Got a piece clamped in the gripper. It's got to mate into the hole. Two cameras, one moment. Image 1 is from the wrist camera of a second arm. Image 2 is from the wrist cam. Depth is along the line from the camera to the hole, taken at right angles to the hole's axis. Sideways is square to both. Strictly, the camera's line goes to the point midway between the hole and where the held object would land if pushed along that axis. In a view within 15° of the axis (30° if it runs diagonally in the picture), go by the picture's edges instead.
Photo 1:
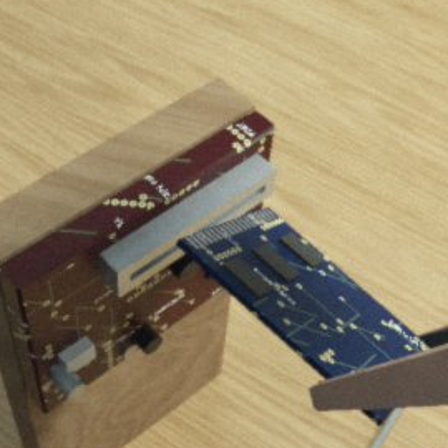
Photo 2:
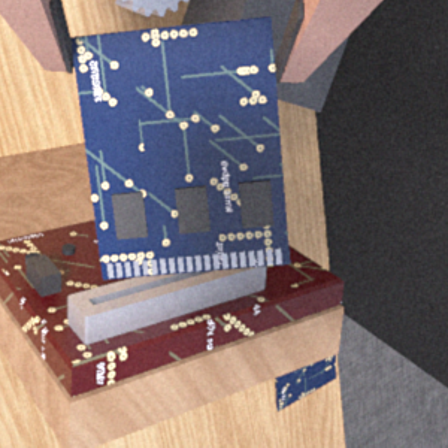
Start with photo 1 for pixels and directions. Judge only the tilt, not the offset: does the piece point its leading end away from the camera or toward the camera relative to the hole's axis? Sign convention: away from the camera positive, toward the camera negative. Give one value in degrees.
-10

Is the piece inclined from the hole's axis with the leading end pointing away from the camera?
No

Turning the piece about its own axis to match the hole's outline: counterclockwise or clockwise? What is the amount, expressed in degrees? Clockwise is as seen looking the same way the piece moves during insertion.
Counterclockwise, 33 degrees

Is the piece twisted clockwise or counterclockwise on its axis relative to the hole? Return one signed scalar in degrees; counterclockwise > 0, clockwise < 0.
-33

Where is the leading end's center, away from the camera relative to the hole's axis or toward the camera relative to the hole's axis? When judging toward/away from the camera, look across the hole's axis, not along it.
Toward

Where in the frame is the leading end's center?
[225, 223]

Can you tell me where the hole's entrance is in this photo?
[200, 231]

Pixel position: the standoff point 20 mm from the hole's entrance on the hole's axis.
[258, 283]

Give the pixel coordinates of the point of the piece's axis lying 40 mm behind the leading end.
[357, 339]

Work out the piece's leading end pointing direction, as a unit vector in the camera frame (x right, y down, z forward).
[-0.72, -0.62, 0.29]

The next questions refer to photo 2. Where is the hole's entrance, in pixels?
[172, 279]

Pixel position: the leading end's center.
[195, 270]

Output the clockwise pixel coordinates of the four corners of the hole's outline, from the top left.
[88, 299], [241, 256], [247, 261], [93, 305]

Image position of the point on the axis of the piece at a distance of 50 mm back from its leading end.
[173, 54]

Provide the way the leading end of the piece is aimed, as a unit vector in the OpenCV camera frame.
[0.11, 0.97, 0.21]

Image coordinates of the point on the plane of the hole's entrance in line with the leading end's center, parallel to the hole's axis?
[194, 299]

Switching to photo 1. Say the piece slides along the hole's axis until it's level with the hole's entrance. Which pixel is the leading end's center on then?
[203, 204]
